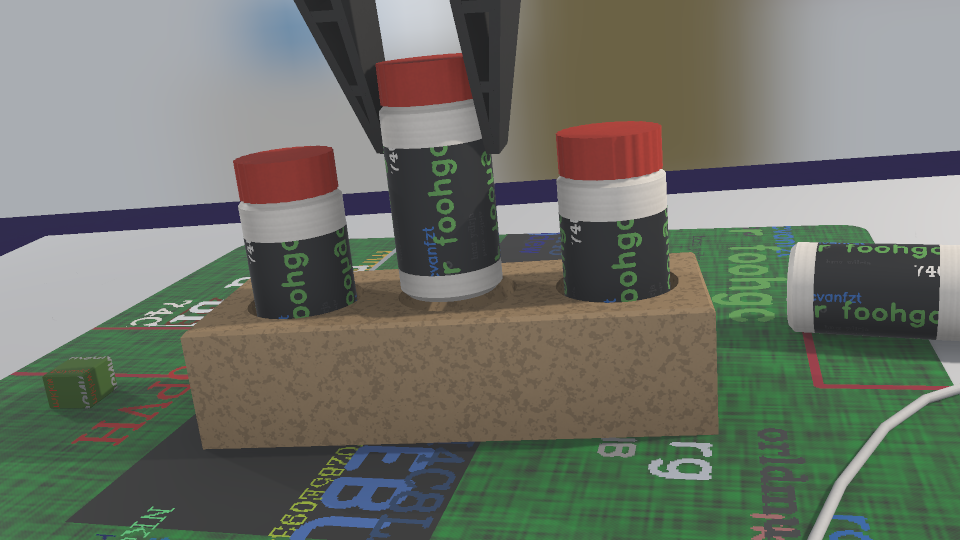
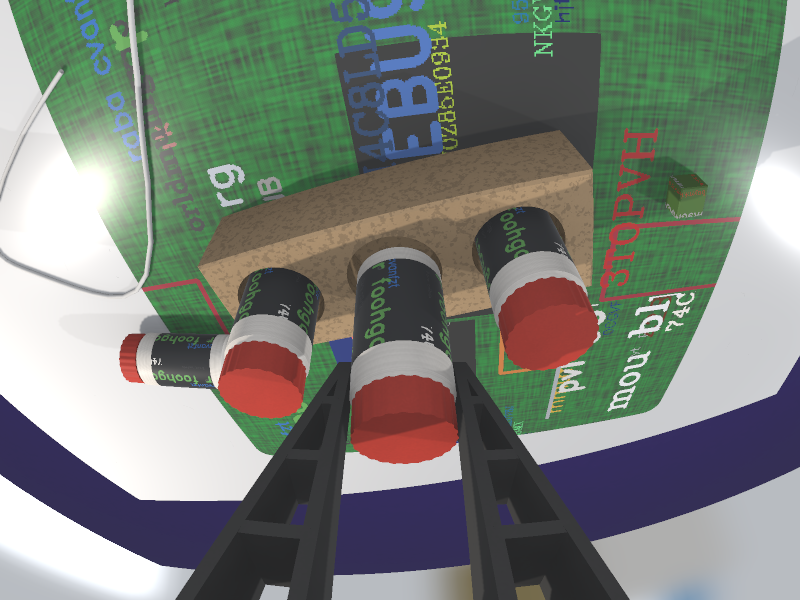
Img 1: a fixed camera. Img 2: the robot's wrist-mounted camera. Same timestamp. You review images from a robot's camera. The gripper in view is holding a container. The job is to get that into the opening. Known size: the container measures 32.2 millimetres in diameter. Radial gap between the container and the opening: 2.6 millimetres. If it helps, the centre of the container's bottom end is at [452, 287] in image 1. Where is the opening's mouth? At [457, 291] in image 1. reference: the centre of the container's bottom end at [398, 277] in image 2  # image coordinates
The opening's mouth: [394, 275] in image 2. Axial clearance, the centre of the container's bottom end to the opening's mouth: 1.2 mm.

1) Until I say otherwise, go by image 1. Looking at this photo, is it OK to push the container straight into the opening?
Yes. It's lined up and straight, so guide it straight in.
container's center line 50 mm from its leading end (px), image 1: [435, 129]
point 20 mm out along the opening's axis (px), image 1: [450, 229]
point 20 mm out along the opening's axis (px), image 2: [395, 311]
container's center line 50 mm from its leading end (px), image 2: [402, 381]
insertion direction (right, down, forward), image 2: [-0.03, -0.69, 0.72]
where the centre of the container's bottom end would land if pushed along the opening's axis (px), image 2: [398, 275]
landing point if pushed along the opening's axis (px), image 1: [452, 290]

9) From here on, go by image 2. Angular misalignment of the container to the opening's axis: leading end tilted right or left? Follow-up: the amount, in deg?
0°

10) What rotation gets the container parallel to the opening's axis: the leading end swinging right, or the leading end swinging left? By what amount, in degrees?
0°
